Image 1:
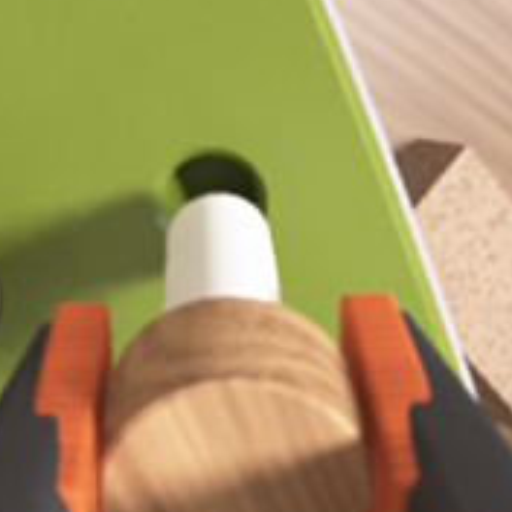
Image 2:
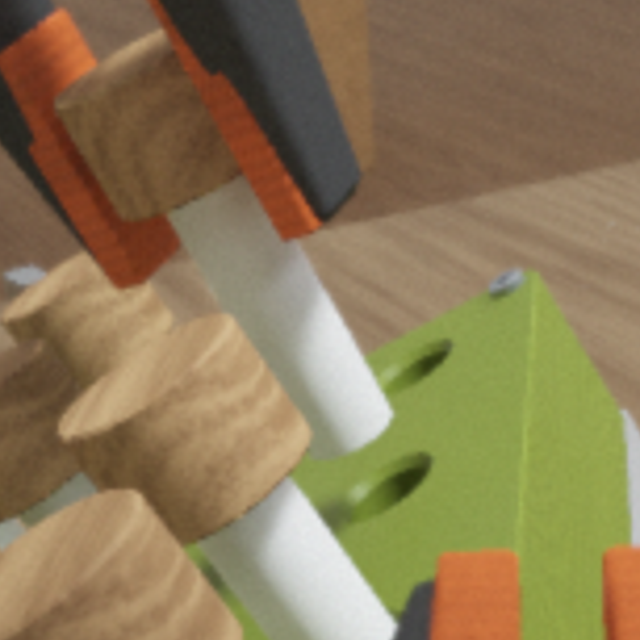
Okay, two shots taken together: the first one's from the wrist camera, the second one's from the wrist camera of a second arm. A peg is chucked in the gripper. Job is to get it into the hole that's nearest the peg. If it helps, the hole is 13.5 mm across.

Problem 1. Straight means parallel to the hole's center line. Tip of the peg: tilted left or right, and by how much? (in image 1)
Left by 6.2°
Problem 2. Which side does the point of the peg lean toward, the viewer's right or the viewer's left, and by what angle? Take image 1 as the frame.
The viewer's left, 6.2°
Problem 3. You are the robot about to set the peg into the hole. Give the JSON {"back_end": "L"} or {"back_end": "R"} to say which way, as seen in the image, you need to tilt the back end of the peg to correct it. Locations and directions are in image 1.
{"back_end": "L"}
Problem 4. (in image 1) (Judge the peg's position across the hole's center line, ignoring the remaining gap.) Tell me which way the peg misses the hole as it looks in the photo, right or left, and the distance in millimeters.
Right, 2.3 millimeters
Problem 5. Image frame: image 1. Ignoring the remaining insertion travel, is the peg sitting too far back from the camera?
Yes.
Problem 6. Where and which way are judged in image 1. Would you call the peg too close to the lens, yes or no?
No
